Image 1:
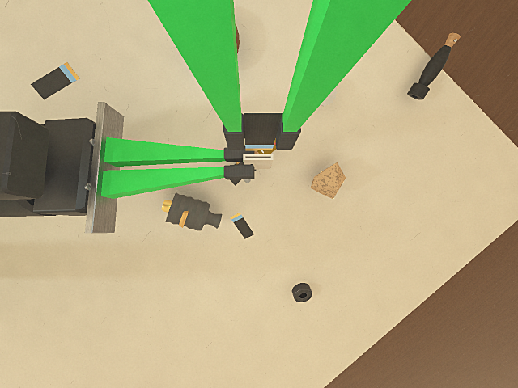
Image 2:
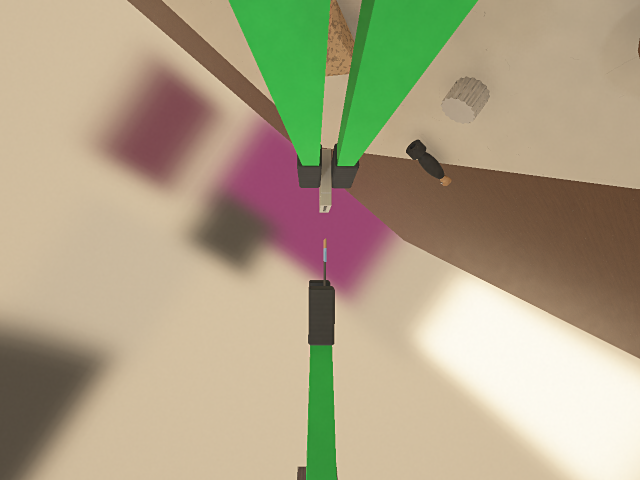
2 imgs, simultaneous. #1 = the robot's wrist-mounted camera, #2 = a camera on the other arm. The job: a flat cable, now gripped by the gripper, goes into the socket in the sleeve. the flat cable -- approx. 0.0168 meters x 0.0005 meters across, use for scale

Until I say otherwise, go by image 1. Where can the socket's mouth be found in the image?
(258, 156)
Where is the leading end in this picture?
(258, 150)
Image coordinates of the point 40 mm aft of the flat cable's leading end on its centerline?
(262, 120)
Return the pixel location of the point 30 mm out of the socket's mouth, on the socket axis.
(260, 140)
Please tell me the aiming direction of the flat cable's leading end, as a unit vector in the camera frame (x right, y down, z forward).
[-0.04, 0.16, 0.99]
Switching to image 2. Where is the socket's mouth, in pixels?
(324, 209)
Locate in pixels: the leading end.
(324, 239)
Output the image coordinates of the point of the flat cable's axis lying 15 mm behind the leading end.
(324, 272)
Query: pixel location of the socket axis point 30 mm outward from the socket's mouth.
(324, 275)
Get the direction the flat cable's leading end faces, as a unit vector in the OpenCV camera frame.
[0.00, -1.00, 0.05]
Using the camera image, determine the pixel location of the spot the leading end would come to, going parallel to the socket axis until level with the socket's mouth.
(324, 209)
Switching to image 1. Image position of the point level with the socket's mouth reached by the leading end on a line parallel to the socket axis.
(258, 156)
